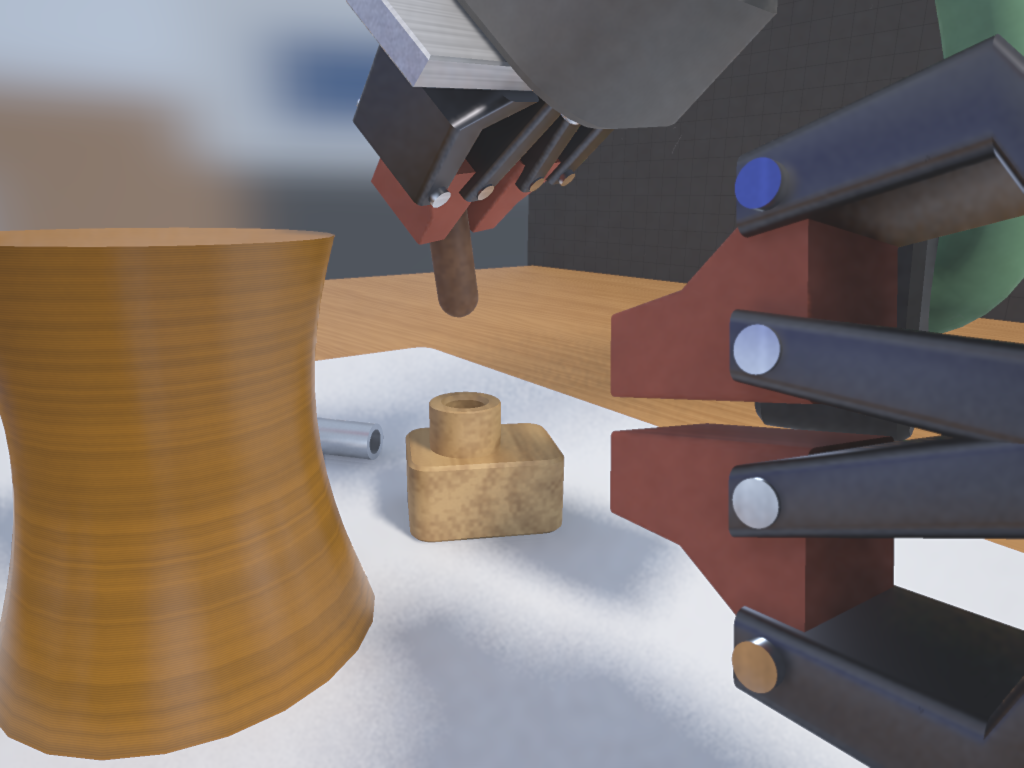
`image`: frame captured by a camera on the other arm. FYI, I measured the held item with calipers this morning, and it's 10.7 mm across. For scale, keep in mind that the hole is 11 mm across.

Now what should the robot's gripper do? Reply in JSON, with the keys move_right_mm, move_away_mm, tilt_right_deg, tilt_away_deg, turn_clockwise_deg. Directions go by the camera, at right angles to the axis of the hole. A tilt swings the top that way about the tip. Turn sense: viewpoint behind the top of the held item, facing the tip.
{"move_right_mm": 1.0, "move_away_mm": 2.4, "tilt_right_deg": 8, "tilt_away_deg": 2, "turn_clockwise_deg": 0}
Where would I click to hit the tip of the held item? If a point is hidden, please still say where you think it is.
(461,316)
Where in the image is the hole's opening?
(465,401)
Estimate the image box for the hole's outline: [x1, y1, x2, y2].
[445, 395, 484, 407]
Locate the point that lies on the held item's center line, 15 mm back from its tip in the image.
(453,260)
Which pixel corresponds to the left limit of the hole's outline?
(445,401)
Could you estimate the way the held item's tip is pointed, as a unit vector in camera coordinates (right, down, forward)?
[0.11, 0.95, 0.30]
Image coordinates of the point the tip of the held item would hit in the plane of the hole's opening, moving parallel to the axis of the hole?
(461,403)
